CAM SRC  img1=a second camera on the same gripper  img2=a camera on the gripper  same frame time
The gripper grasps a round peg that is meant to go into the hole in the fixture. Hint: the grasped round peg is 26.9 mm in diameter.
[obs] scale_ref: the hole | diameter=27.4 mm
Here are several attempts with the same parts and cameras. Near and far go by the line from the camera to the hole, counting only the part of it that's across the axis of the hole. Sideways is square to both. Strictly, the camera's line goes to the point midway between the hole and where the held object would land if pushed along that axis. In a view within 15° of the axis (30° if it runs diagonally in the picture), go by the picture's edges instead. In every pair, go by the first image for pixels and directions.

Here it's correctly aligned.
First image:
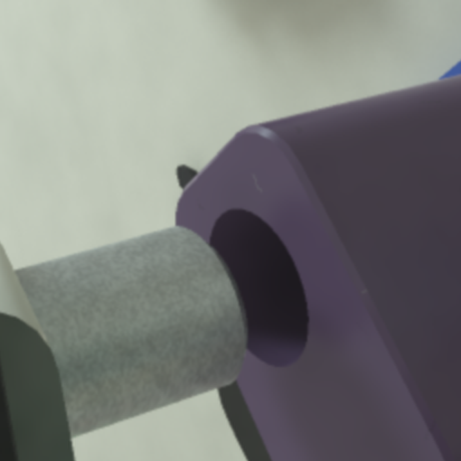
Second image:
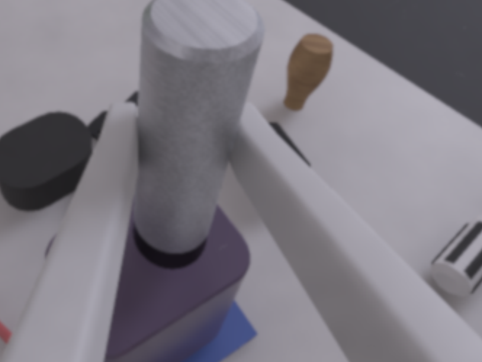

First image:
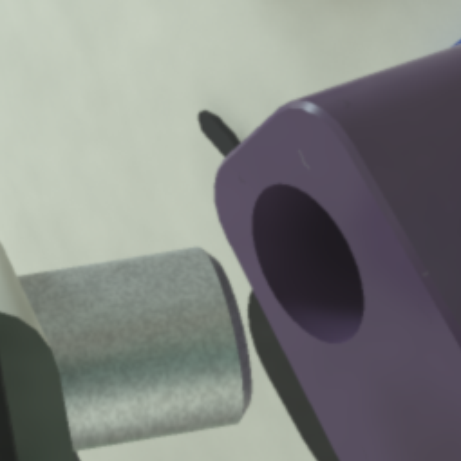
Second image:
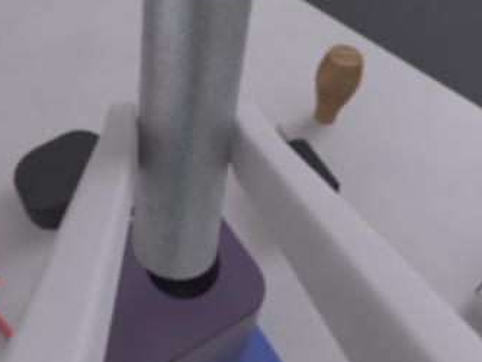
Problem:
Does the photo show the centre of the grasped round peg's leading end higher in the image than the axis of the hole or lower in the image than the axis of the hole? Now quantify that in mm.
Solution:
Lower, 5.2 mm
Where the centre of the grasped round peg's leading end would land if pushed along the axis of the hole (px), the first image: (329, 288)
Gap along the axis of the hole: 20.1 mm
